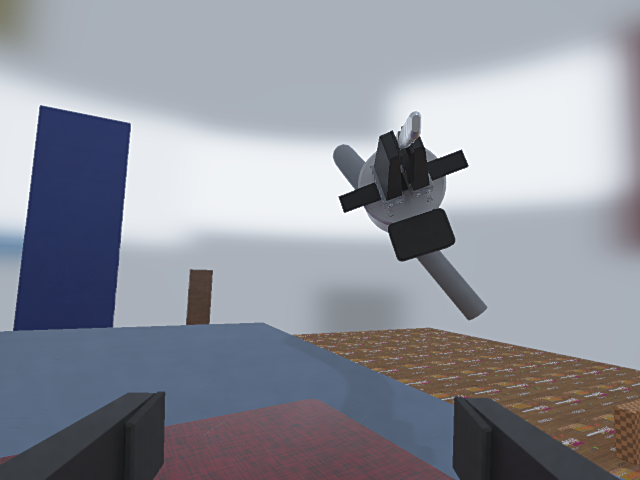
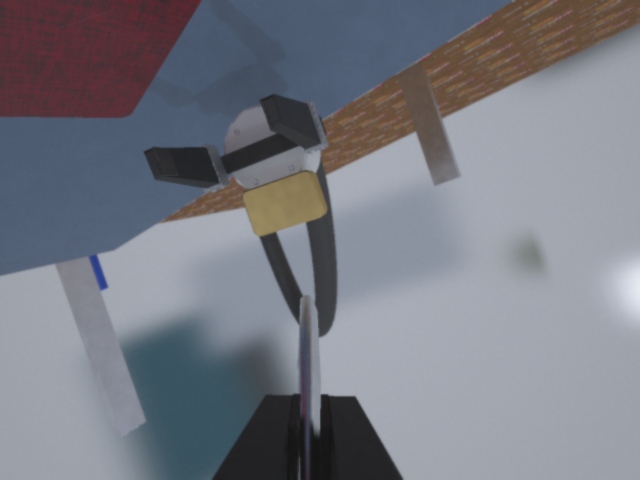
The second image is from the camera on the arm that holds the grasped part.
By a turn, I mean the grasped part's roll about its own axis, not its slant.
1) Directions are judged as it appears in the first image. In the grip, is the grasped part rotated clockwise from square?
Yes
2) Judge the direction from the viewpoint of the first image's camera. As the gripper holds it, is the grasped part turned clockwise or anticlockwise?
Clockwise
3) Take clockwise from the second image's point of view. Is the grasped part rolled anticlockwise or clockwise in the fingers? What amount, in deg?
21° anticlockwise
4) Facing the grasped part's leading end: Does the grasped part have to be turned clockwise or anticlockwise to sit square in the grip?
Anticlockwise
